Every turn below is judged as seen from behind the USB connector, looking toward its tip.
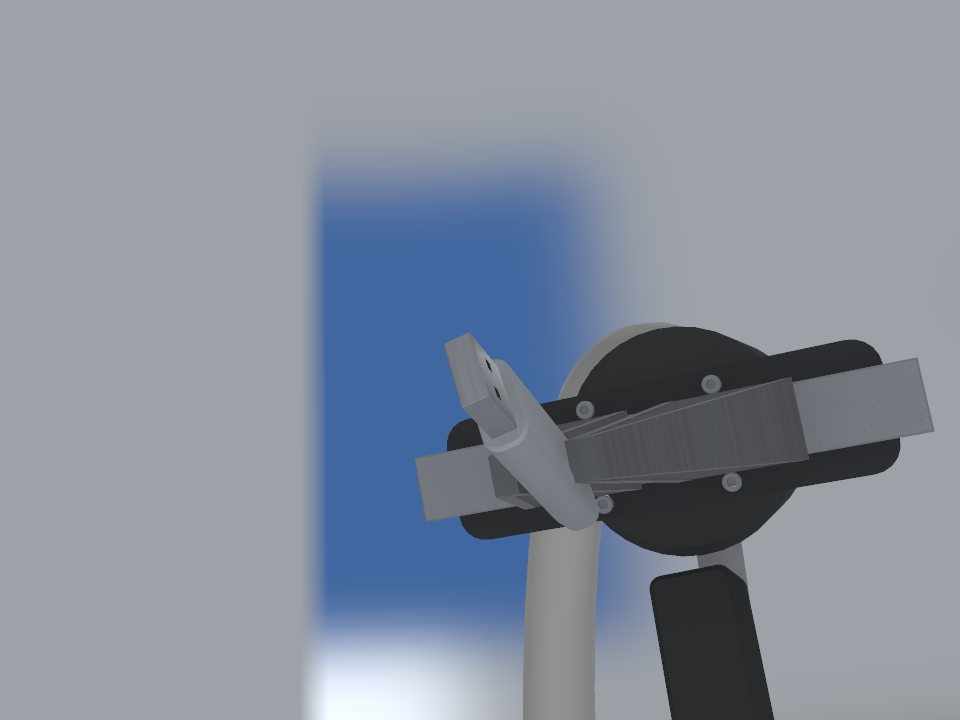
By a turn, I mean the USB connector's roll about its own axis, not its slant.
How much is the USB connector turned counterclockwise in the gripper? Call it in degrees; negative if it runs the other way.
-14
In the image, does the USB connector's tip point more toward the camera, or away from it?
Toward
